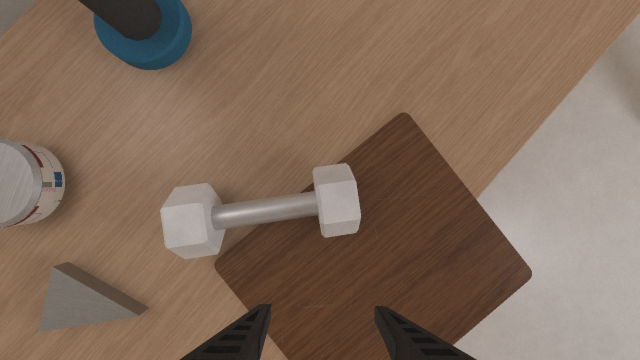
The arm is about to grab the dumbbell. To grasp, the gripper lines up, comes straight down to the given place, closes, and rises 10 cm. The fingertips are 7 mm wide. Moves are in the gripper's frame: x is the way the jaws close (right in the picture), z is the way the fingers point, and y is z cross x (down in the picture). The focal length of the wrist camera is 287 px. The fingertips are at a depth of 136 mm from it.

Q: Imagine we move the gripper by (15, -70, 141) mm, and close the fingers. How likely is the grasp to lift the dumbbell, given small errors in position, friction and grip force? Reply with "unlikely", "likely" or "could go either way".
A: unlikely

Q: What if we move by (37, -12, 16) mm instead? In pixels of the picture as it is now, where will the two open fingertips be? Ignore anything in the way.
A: (346, 276) and (437, 279)

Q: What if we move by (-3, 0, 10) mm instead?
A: (268, 302) and (364, 304)

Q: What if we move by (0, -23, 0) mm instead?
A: (273, 262) and (376, 265)
